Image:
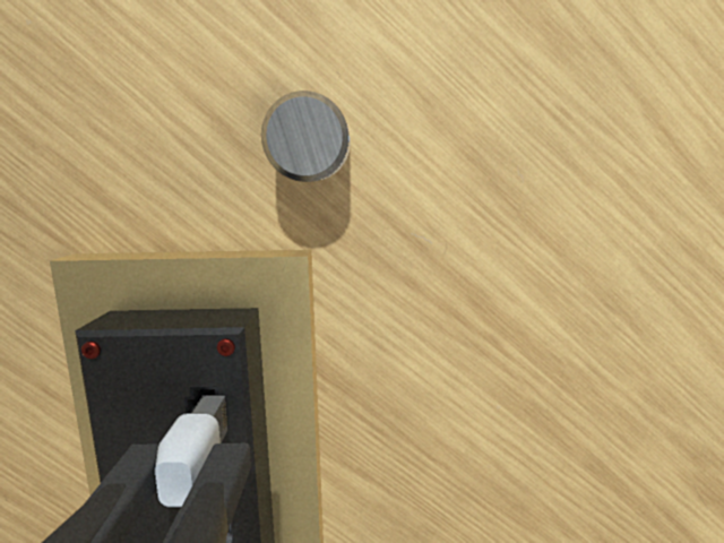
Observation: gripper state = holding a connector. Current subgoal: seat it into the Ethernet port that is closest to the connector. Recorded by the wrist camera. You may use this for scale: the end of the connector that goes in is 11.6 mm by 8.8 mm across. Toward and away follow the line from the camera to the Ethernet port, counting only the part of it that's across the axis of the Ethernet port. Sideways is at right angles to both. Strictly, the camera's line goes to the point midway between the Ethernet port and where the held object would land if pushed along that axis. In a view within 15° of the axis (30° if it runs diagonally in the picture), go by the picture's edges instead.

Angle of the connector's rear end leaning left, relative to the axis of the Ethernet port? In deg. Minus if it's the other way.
0.0

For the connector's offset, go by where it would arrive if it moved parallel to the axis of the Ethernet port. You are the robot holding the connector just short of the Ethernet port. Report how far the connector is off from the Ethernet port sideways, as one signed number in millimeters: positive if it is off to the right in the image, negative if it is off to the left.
+3.7 mm

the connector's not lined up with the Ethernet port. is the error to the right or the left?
to the right

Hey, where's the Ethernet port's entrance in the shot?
(205, 406)

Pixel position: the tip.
(215, 412)

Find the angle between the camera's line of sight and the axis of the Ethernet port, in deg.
34.0 degrees

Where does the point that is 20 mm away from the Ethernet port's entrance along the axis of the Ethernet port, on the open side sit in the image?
(181, 444)

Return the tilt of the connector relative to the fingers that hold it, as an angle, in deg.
0.0 degrees

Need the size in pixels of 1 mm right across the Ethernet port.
3.2

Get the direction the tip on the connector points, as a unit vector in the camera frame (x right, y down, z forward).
[-0.01, -0.23, 0.97]

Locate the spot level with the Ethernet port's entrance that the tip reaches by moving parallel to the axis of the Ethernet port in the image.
(216, 410)

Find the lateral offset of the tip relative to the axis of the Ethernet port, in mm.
3.7 mm
